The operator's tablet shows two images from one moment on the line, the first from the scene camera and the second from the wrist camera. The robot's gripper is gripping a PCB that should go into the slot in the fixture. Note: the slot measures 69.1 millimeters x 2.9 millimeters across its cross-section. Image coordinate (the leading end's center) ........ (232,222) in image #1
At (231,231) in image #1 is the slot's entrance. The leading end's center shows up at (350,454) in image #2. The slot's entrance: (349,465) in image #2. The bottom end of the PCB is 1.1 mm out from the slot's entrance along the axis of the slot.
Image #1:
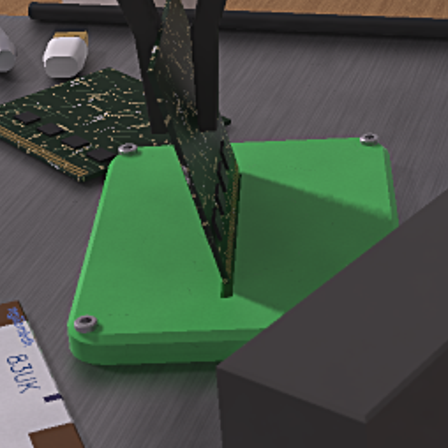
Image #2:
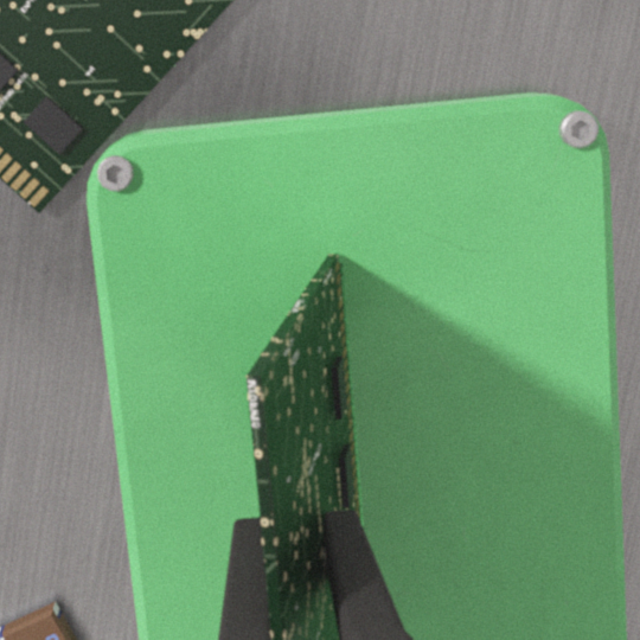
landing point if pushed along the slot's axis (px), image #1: (232,226)

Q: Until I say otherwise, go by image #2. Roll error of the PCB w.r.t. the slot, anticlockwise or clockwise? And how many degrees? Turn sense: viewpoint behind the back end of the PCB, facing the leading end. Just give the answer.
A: 0°

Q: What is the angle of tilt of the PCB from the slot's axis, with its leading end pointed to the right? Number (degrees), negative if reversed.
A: 14

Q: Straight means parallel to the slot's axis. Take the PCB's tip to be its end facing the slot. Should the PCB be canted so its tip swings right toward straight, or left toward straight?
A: Left
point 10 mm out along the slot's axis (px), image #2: (357,493)
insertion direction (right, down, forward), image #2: [0.04, -0.17, 0.99]

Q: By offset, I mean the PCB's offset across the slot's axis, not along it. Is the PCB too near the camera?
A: Yes

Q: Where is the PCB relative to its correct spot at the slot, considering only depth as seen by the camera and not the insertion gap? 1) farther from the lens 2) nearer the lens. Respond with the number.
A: 2
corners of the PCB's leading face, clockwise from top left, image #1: (234,173), (239,171), (230,280), (224,282)
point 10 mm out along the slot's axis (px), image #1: (229,197)
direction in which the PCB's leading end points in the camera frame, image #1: [0.30, 0.87, 0.40]
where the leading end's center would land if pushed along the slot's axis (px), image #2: (349,451)
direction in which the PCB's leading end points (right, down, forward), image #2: [0.28, -0.16, 0.95]
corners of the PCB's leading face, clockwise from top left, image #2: (329,261), (339,260), (370,638), (361,637)
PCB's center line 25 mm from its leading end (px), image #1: (203,140)
